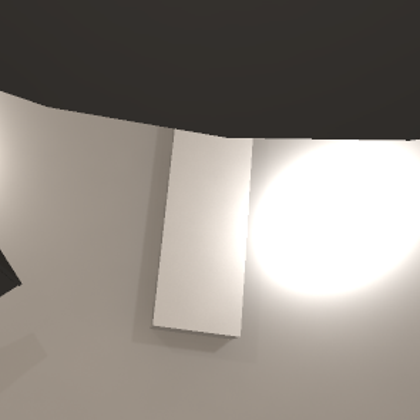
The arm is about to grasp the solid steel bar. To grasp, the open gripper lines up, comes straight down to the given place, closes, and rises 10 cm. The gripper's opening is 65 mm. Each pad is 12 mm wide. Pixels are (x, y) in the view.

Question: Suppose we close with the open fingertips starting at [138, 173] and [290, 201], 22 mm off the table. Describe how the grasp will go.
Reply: The fingers miss it, and close on air.
